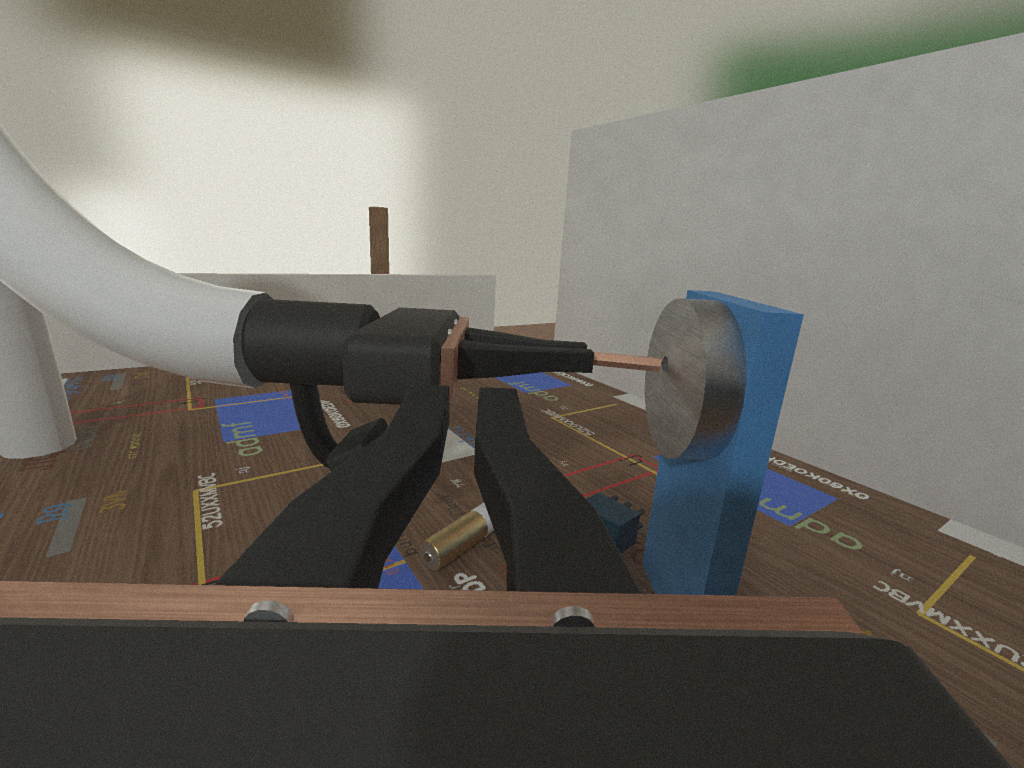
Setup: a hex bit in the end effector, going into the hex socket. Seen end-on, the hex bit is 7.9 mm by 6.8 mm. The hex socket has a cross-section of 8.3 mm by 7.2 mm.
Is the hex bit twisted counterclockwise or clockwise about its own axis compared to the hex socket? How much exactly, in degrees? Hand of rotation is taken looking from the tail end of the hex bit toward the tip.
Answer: Unclear from this view: somewhere between 18.0 degrees clockwise and 14.0 degrees counterclockwise. A closer look or another angle would help.
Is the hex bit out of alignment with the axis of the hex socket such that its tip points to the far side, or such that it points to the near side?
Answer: near side
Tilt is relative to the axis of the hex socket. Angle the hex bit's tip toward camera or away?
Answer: away
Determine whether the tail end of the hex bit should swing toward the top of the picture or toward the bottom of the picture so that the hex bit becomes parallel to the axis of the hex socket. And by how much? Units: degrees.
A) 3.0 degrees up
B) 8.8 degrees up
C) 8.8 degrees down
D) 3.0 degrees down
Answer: D
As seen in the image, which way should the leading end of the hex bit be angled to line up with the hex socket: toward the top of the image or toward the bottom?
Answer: top
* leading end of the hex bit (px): [660, 365]
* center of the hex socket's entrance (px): [665, 364]
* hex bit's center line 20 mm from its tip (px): [622, 361]
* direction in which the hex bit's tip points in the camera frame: [0.98, 0.11, -0.15]
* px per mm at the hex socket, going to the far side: 0.7
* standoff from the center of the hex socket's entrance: 2 mm
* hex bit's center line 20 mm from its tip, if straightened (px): [623, 363]
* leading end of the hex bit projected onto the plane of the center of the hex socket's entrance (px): [664, 365]
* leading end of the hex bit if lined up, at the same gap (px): [661, 364]
